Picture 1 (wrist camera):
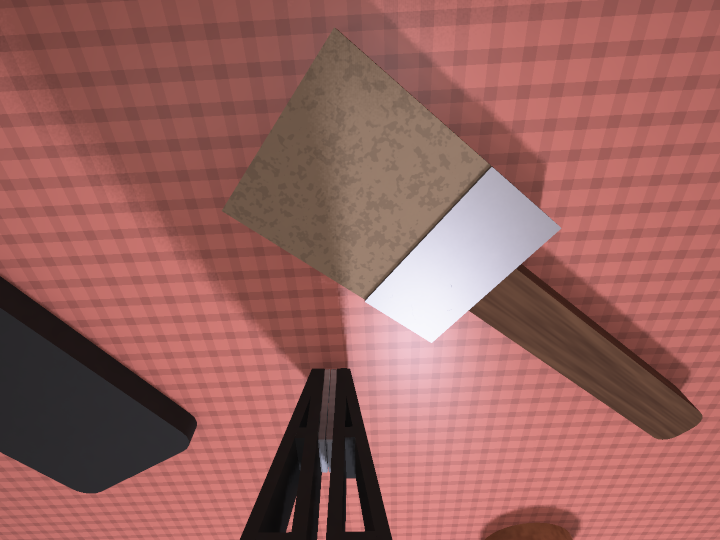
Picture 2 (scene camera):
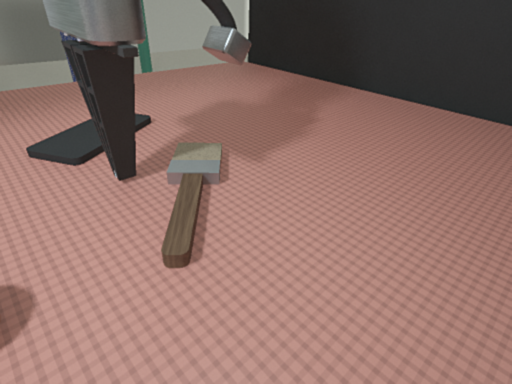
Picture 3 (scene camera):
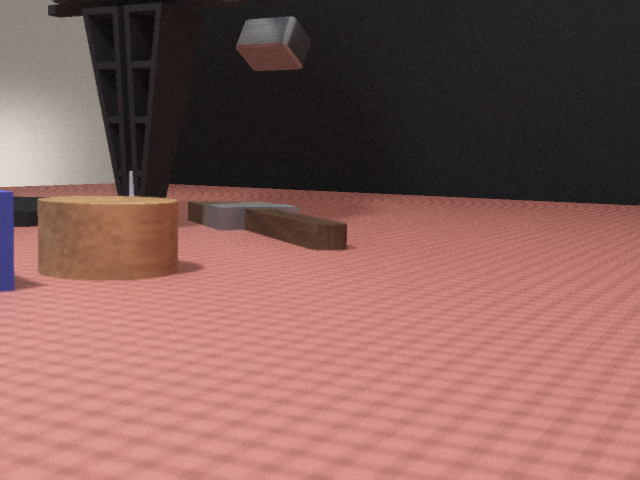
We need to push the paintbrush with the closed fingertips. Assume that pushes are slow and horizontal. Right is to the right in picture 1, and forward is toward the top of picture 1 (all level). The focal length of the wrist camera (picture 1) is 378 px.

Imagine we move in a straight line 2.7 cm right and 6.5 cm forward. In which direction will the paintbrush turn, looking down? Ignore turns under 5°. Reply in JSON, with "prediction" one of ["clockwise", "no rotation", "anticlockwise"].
{"prediction": "clockwise"}

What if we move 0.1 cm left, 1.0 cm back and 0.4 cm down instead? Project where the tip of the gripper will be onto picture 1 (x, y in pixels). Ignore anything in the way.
(330, 394)
